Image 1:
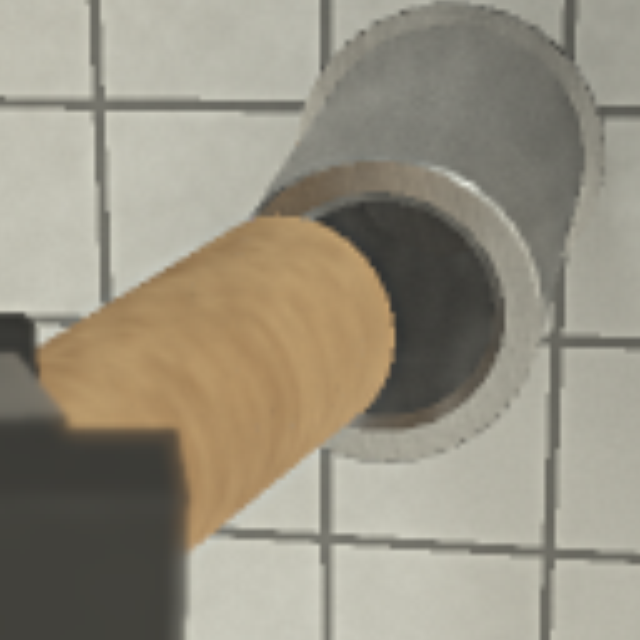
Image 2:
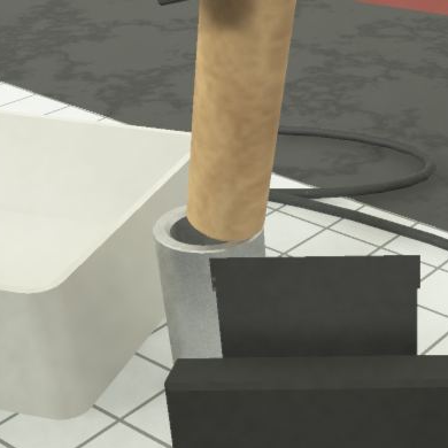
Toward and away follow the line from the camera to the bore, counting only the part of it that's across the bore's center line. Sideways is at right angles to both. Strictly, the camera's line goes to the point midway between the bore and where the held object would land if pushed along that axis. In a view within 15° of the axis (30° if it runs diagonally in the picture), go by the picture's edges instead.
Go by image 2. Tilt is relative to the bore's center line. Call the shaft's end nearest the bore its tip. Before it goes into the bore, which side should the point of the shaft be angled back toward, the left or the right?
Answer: It should be angled back toward the right.

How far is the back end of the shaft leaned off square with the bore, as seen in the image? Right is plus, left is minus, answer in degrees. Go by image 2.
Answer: 9°

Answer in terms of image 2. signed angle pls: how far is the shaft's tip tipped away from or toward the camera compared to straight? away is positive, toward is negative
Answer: +11°

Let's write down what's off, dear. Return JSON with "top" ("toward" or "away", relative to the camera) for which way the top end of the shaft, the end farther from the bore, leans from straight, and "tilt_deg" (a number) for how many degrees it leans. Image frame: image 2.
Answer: {"top": "toward", "tilt_deg": 11}

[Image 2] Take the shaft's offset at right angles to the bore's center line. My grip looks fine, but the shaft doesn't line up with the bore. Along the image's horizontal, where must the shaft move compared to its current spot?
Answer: To the left of it.

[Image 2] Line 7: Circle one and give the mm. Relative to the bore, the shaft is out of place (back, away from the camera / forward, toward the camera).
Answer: Forward, toward the camera, 5.0 mm

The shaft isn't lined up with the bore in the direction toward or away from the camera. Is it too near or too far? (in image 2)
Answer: Too near
